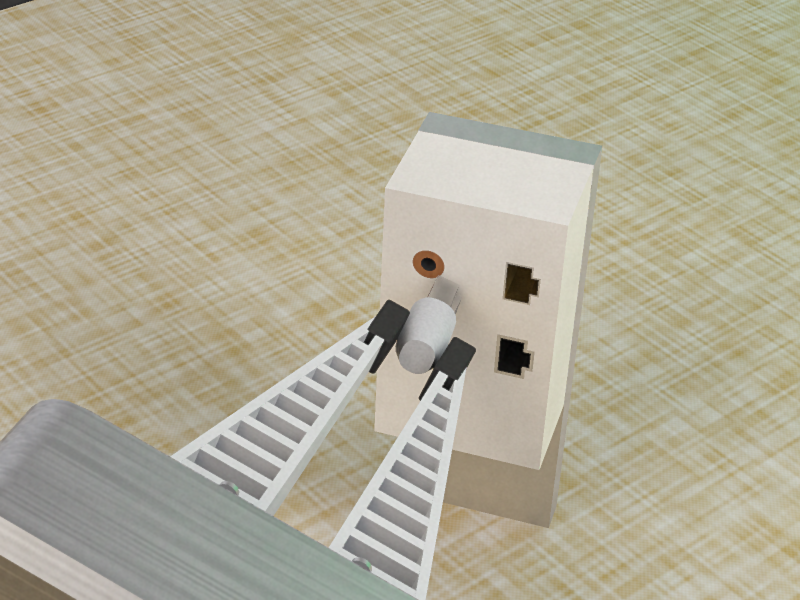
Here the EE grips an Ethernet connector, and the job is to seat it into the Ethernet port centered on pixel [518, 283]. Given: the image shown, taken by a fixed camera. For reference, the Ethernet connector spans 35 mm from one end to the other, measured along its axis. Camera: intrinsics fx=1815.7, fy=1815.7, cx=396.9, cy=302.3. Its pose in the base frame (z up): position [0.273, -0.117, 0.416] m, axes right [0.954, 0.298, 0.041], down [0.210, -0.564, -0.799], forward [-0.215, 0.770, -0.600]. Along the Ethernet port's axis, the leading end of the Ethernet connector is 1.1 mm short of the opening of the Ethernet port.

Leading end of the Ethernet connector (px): (441, 295)
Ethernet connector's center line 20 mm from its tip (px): (427, 329)
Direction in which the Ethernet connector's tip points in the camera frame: [0.21, -0.47, 0.86]
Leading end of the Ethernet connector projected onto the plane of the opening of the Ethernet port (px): (442, 293)
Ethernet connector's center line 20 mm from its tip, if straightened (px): (420, 336)
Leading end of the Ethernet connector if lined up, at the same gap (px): (517, 285)
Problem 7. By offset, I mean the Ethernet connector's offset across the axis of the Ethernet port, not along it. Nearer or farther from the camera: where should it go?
nearer
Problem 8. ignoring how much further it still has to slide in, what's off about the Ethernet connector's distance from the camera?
it's too far
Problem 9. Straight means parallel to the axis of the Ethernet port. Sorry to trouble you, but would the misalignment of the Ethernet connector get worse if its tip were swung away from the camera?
Yes
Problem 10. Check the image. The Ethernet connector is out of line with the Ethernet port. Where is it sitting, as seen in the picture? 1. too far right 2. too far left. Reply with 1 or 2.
2
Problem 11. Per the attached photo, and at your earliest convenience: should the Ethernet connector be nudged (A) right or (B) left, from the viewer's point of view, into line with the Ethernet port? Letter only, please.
A
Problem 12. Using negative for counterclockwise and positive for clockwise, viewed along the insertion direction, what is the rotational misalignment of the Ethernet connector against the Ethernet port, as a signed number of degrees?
+18.2°
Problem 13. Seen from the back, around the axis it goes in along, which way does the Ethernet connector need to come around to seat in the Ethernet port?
Counterclockwise
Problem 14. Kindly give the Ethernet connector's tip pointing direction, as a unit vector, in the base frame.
[-0.09, 0.99, -0.13]
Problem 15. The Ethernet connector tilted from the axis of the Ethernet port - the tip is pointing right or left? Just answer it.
Left
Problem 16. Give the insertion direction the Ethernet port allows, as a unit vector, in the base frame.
[0.00, 1.00, 0.00]
